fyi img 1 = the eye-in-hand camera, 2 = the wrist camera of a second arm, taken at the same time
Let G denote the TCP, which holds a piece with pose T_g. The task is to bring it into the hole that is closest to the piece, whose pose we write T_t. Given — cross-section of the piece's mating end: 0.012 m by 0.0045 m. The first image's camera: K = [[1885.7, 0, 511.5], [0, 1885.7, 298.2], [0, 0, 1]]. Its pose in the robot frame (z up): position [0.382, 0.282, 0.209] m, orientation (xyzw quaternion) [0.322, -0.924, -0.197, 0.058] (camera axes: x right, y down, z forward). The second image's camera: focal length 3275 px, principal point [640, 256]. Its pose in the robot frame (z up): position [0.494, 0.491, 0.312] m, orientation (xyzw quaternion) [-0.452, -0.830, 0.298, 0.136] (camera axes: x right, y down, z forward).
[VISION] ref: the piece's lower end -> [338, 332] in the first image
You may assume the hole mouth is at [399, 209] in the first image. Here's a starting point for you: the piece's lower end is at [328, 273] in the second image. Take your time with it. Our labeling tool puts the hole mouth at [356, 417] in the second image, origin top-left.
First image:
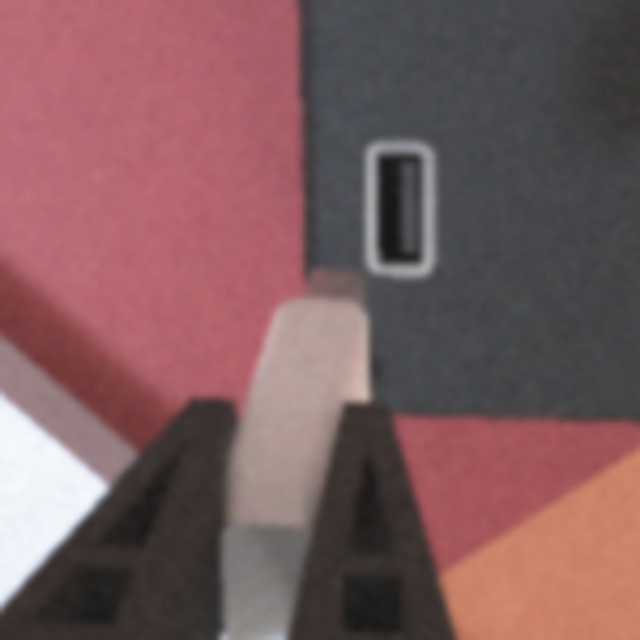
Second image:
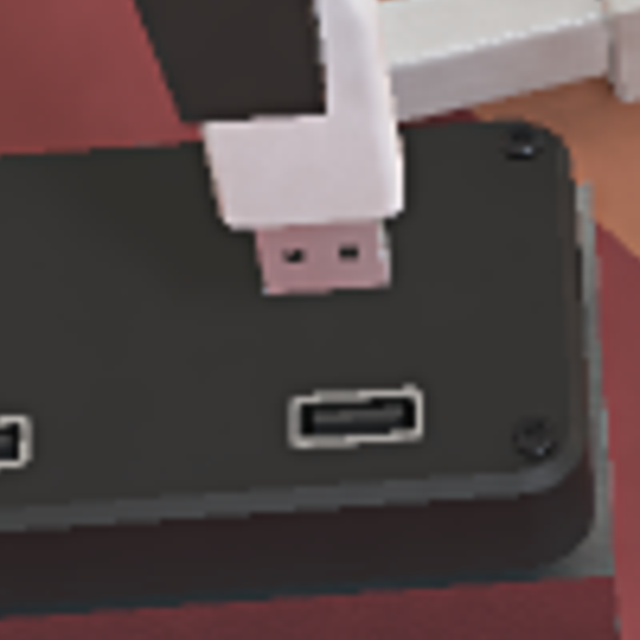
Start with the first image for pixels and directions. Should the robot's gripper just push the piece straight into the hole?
No. Move the piece 3 mm to the right and 1 mm nearer to the camera. Then slide it straight in.
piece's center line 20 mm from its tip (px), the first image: [311, 441]
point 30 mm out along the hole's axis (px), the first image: [374, 334]
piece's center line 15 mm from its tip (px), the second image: [309, 175]
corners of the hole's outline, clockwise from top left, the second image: [298, 403], [414, 395], [414, 432], [298, 440]
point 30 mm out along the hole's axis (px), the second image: [322, 240]
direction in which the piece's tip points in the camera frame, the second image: [0.04, 0.62, 0.79]
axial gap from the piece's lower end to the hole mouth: 29 mm
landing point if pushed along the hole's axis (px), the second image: [360, 442]
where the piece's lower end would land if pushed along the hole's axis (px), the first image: [368, 213]
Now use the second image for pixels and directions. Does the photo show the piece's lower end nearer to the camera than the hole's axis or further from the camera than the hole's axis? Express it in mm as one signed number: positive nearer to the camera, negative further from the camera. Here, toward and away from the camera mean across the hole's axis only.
3
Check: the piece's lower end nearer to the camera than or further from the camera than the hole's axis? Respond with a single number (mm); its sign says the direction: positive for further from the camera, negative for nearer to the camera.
-3
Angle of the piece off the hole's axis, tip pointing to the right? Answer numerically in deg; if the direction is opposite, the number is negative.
0
